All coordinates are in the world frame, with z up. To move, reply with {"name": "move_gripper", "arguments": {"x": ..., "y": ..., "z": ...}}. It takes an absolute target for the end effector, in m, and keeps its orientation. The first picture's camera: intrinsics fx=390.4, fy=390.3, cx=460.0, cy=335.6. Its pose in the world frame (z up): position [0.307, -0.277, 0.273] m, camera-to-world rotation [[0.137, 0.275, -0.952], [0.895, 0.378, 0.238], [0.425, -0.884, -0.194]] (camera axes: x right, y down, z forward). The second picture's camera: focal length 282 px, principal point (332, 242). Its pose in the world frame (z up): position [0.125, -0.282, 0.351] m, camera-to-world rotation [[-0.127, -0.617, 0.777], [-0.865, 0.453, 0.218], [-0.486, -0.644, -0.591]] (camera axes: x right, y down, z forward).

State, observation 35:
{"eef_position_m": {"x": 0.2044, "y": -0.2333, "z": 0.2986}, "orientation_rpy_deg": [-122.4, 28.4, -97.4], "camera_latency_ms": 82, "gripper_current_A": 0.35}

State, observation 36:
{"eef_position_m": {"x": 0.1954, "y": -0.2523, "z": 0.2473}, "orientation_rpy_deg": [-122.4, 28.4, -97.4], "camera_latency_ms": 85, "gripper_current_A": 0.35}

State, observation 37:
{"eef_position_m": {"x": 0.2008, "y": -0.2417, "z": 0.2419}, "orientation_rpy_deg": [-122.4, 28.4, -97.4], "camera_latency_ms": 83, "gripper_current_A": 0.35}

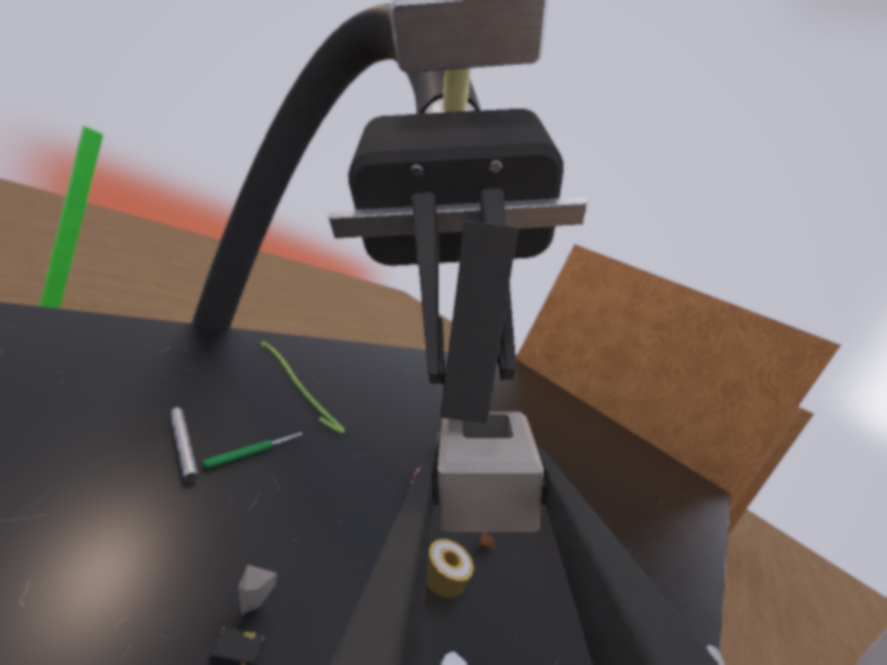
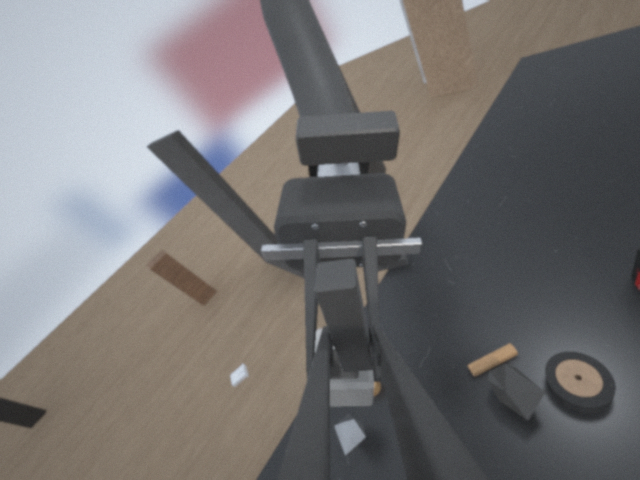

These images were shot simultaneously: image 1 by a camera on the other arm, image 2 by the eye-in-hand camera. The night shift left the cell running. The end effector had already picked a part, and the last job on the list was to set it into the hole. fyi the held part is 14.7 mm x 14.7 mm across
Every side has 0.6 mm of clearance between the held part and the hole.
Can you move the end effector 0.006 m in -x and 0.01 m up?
{"name": "move_gripper", "arguments": {"x": 0.1948, "y": -0.2417, "z": 0.2519}}

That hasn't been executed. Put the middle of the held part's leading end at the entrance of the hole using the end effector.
{"name": "move_gripper", "arguments": {"x": 0.2016, "y": -0.2326, "z": 0.2400}}

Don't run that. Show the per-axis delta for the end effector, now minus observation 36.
{"x": 0.0054, "y": 0.0106, "z": -0.0054}

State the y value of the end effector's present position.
-0.2417
